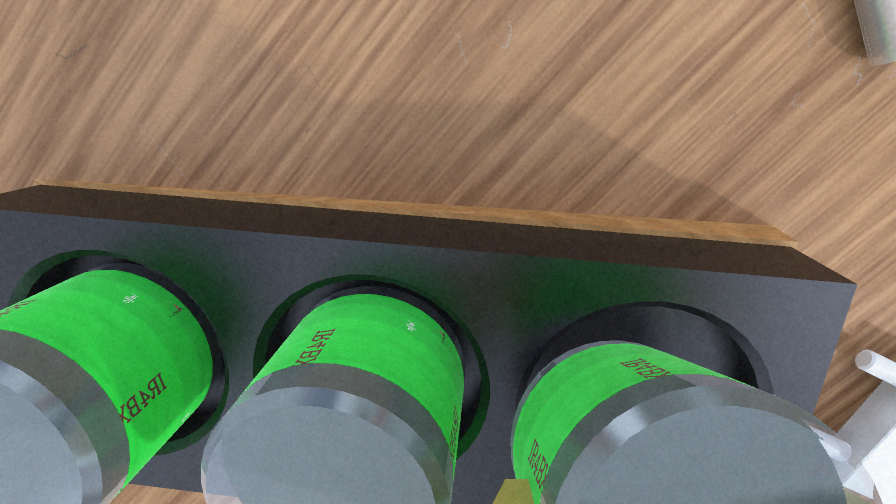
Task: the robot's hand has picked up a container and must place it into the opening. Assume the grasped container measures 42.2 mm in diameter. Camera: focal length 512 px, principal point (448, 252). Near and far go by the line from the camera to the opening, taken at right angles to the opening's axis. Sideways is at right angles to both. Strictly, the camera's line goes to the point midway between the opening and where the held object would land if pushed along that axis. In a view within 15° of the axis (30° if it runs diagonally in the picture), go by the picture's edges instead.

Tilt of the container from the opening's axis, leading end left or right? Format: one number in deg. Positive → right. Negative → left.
-12
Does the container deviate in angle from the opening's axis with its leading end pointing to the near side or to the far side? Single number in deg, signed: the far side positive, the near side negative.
18
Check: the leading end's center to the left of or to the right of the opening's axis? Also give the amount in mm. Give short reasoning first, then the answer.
Leading end at (612, 442), opening at (640, 415)
Gap along the axis ≈ 7.7 mm
Pushed straight in, it lands at (604, 418)
Its miss has a component of 34.8 px left
Scale that way ≈ 4.69 px/mm
Offset = 34.8 / 4.69 = 7.4 mm
Answer: Left, 7.4 mm
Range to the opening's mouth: 12.4 cm
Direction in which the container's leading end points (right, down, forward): [0.01, 0.04, 1.00]
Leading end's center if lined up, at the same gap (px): (650, 438)
